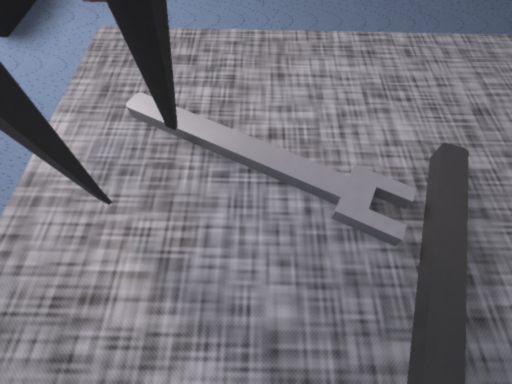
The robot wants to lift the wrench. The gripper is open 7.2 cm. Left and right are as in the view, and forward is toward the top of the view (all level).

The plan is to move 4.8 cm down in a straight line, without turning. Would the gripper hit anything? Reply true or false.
true
